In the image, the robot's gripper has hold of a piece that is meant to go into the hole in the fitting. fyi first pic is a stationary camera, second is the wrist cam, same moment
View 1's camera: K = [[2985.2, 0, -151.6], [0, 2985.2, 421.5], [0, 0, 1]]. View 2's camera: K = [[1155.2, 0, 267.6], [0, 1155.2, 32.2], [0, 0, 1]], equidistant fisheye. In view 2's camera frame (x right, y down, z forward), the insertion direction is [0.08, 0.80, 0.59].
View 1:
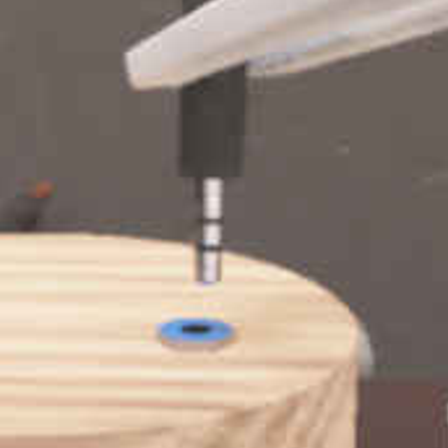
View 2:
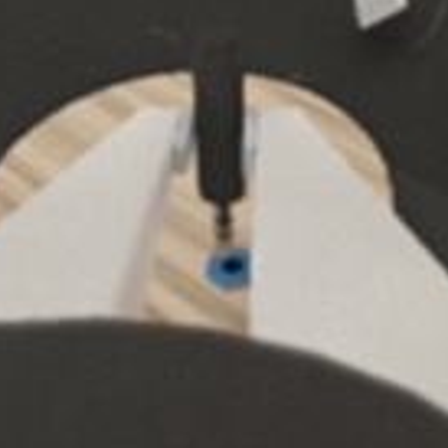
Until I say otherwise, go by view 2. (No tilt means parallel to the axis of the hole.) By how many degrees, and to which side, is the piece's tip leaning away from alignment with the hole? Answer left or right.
5 degrees, left

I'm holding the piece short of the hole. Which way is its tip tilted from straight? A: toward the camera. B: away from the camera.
A

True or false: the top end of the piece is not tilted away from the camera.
False

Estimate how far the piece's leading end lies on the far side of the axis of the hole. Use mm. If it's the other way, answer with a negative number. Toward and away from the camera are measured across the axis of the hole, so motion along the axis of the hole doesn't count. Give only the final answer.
-3
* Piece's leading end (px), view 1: (207, 283)
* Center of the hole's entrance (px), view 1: (195, 329)
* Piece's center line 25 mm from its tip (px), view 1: (213, 86)
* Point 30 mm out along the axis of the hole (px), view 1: (199, 101)
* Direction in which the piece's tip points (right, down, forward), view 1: [0.00, 0.97, 0.25]
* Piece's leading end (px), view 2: (224, 250)
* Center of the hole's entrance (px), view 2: (231, 265)
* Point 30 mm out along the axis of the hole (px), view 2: (214, 143)
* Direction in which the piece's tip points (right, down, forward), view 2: [0.00, 0.84, 0.54]
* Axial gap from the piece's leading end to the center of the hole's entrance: 7 mm
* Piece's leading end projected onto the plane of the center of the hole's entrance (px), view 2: (228, 277)
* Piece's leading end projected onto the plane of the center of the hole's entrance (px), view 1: (206, 335)

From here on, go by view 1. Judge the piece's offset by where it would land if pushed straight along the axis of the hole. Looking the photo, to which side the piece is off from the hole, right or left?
Right

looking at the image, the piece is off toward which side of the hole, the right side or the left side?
the right side
